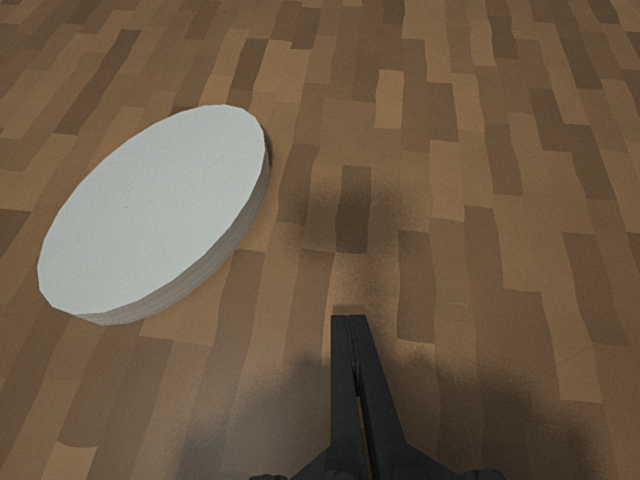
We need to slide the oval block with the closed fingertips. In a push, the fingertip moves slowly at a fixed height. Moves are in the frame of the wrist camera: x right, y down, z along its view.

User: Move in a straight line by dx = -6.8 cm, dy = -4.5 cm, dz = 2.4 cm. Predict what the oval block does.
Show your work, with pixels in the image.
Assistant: The push goes from [347, 329] to [191, 213].
In the image, it goes mostly left.
The center of mass is at [170, 202].
The push's line passes through the center of mass.
Pushing left, through the center of mass, slides it with almost no turn.
Answer: It slides along with almost no turn.
